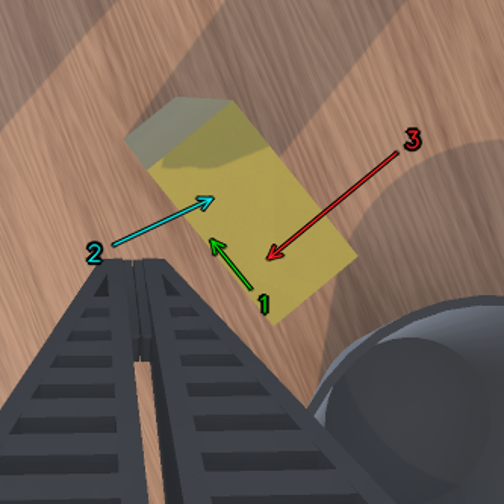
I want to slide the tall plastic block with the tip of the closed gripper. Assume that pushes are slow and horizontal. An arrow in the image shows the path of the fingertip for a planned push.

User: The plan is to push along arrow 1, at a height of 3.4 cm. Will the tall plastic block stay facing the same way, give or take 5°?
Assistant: No
